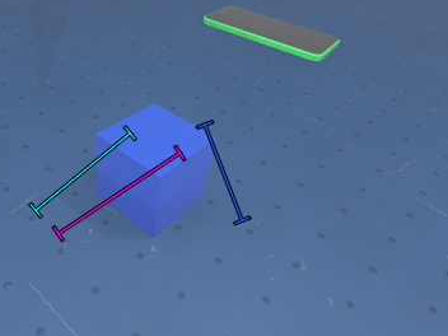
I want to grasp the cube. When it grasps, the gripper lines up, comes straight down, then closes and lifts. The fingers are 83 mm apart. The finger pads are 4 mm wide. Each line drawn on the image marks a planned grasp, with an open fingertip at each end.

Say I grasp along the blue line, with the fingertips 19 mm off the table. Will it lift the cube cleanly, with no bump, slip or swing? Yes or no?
No
